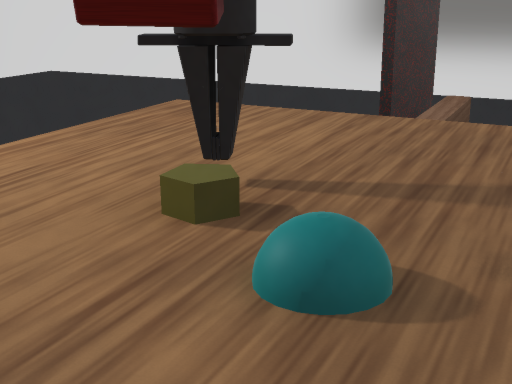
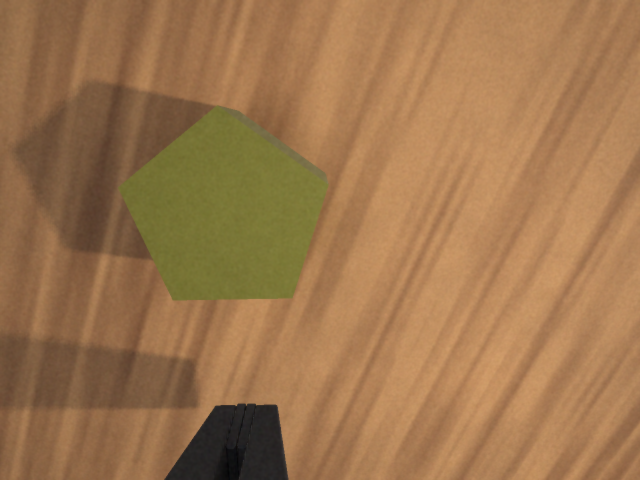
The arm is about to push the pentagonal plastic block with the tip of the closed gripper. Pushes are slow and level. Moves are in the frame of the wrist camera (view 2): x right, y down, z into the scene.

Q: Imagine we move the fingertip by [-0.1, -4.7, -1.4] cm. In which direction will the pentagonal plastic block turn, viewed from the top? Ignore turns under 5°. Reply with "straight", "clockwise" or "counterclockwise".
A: straight

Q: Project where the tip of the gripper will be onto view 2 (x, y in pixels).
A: [234, 251]

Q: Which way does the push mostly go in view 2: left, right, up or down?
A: up

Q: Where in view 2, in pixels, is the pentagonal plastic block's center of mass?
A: [236, 208]

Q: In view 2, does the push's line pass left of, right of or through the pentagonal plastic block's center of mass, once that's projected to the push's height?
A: Through it

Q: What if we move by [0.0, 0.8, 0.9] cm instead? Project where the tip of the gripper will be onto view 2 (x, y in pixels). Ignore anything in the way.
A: [252, 442]

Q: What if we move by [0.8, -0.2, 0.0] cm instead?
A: [279, 420]
